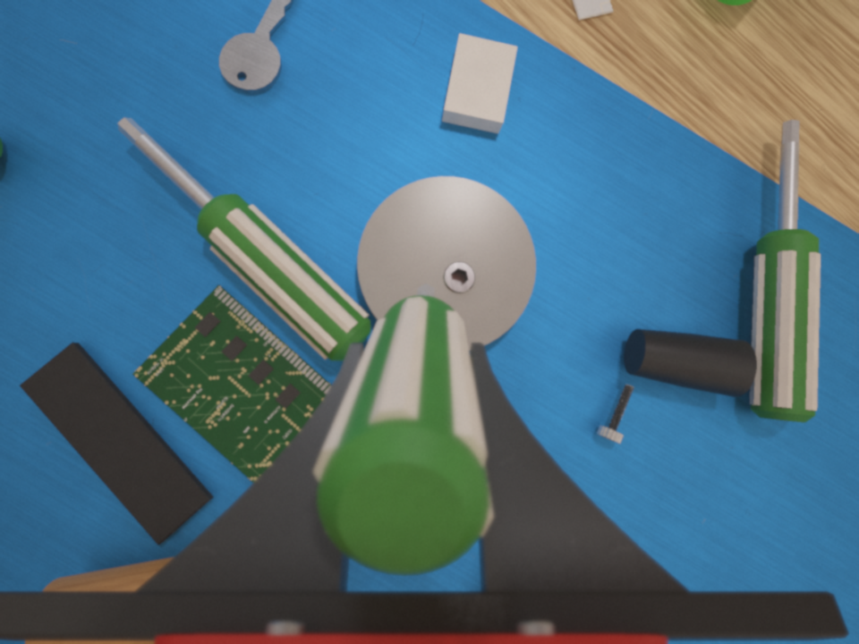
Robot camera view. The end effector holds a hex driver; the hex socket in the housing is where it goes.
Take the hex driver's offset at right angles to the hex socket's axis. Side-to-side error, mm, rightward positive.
-14 mm
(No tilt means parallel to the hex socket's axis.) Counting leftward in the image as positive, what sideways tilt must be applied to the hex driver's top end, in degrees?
-4.6°
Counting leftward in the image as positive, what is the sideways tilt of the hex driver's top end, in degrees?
4.6°
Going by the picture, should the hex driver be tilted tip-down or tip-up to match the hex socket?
tip-down
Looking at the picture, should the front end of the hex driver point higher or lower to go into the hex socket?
lower
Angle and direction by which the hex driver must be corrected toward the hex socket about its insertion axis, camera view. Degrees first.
11.4° counterclockwise
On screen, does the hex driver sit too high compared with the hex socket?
No
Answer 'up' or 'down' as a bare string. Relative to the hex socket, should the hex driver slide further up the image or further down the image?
up
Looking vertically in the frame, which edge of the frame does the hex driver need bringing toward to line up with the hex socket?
The top edge
